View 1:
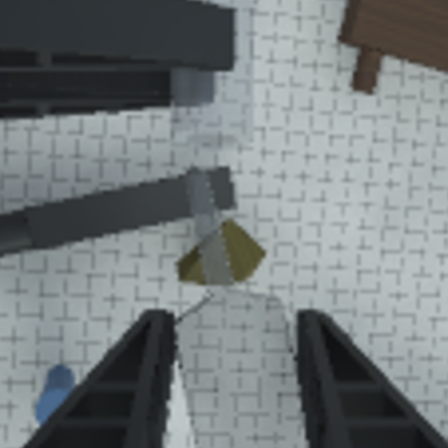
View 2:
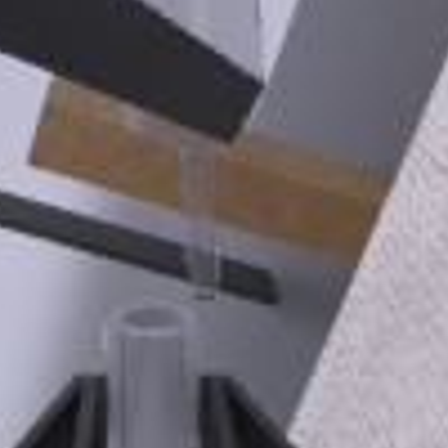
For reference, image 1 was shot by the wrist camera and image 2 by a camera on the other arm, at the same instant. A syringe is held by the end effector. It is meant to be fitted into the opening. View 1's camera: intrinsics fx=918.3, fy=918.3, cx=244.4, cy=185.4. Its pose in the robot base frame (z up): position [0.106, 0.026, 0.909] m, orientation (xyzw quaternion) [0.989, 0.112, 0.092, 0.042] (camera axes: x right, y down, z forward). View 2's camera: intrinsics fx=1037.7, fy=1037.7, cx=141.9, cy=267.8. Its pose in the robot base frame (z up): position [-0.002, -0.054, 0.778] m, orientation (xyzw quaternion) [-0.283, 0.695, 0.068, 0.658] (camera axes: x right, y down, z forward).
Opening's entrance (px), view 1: [212, 139]
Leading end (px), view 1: [194, 171]
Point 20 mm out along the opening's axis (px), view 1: [211, 257]
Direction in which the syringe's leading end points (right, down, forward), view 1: [-0.22, -0.95, 0.20]
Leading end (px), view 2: [203, 298]
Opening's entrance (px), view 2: [153, 318]
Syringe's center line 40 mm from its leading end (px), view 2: [191, 16]
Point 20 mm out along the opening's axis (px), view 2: [153, 187]
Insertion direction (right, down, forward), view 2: [0.00, 0.94, 0.33]
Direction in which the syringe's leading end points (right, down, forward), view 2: [0.05, 0.99, 0.11]
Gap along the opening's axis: 4 mm
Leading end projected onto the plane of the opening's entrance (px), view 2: [202, 323]
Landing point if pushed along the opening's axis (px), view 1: [194, 149]
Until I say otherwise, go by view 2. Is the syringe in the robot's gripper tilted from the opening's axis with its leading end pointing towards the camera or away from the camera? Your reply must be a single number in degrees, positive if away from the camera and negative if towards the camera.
-13
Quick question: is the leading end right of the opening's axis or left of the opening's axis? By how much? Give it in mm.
Right, 7 mm
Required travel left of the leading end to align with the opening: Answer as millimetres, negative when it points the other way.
7
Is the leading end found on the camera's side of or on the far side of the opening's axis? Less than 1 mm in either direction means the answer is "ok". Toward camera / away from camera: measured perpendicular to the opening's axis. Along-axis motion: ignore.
Camera's side
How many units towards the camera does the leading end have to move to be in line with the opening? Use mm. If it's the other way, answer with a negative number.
-2
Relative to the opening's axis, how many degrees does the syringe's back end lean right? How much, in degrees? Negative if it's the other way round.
-3
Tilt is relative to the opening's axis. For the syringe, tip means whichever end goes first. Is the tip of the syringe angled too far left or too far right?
Too far right
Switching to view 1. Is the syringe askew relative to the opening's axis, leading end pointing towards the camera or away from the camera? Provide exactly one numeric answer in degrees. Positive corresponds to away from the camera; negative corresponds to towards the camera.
1
